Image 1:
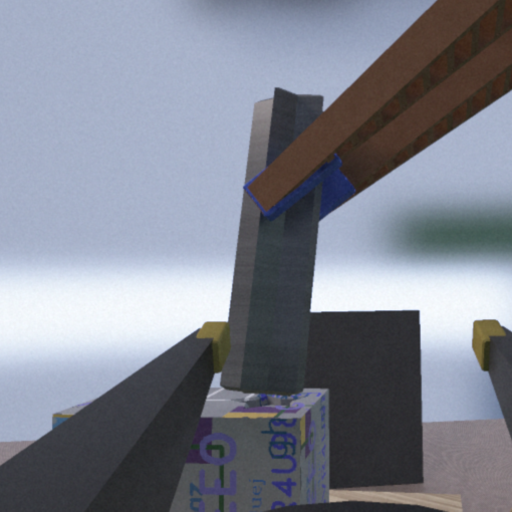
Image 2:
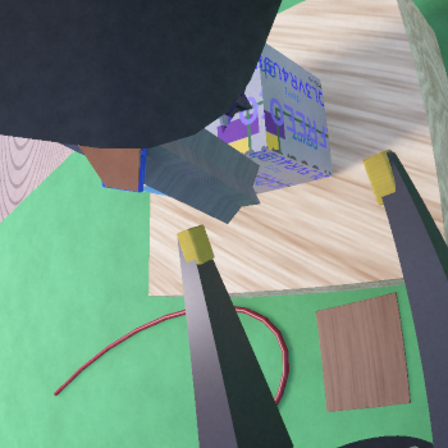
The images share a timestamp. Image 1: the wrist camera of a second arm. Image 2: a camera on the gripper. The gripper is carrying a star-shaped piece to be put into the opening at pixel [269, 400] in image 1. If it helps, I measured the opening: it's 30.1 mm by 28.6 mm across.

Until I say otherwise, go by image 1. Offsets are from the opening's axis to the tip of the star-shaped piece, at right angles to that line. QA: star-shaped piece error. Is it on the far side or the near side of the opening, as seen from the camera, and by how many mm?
Near side, 52.9 mm

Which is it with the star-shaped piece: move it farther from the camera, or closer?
Move it farther from the camera, 52.9 mm.

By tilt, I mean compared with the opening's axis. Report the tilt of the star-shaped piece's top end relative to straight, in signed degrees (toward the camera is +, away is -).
-7°

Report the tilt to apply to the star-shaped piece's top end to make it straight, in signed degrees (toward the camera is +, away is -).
+7°

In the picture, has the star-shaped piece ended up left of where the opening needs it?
Yes

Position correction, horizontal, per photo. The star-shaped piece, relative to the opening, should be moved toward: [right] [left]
Right

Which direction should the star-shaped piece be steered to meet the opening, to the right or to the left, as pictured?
It should be steered to the right.

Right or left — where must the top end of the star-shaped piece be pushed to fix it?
It must be pushed to the left.

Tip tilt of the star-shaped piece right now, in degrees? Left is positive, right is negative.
+6°

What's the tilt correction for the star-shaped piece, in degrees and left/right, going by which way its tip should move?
6° right
